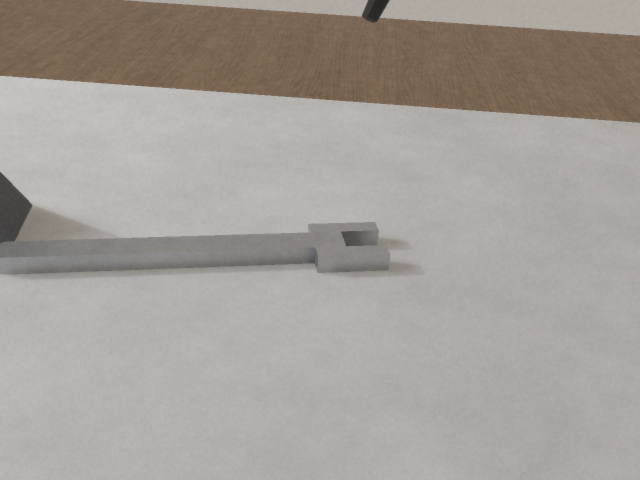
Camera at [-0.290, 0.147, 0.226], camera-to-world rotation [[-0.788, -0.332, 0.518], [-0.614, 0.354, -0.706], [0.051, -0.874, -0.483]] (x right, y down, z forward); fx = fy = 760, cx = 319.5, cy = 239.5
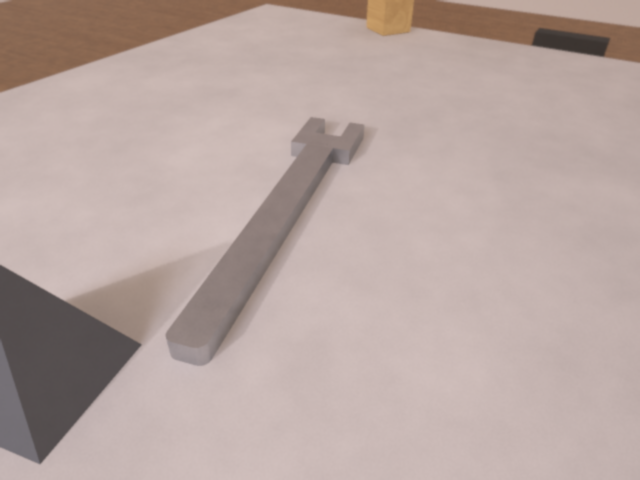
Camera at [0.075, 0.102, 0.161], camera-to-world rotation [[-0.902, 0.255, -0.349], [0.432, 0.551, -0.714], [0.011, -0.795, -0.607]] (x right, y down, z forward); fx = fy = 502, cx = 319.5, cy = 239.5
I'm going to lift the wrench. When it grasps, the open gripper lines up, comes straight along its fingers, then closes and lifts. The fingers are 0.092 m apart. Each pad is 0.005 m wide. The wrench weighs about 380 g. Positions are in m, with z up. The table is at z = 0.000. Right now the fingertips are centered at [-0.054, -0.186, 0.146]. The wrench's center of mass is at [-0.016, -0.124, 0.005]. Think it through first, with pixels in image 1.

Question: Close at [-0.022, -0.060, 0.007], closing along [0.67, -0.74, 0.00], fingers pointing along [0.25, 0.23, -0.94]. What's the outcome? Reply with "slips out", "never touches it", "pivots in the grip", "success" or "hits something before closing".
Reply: Open fingertips: [146, 252] and [120, 352]
Their height above the table: 0.007 m
Way in: a finger hits the wrench at [152, 245].
Answer: hits something before closing
